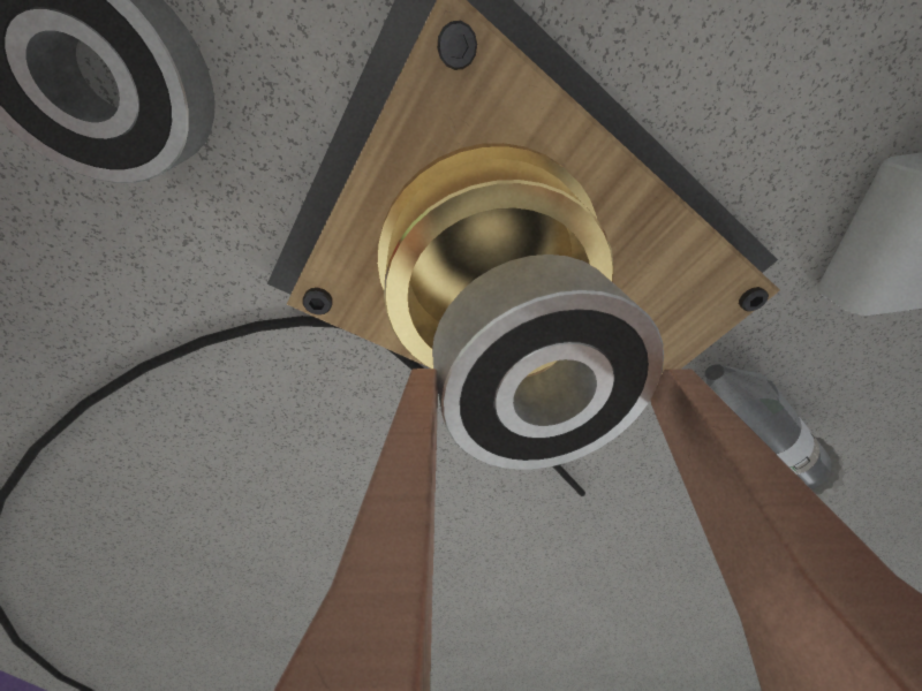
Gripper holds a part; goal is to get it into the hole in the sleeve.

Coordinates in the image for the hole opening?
(500, 299)
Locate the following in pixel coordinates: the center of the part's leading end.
(529, 348)
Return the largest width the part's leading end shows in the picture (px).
200
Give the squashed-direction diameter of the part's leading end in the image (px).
153
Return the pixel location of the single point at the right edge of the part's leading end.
(622, 311)
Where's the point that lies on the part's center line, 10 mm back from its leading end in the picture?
(549, 384)
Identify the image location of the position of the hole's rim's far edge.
(522, 363)
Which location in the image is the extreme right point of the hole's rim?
(590, 268)
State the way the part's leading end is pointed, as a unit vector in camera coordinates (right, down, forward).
[-0.17, -0.56, 0.81]
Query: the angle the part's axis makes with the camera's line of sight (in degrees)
40
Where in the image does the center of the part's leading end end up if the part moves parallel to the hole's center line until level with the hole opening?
(517, 313)
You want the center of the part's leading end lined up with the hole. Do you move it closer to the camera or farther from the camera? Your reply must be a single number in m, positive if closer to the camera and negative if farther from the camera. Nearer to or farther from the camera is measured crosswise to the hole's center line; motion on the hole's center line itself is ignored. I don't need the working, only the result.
0.0043
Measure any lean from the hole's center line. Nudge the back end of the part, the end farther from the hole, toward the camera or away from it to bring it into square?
Away from it
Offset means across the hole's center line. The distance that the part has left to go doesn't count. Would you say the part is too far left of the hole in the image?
No
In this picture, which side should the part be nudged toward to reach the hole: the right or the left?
It should be nudged toward the left.
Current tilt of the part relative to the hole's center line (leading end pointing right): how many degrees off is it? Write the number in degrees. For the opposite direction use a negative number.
-6
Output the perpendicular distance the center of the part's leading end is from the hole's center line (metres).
0.0049
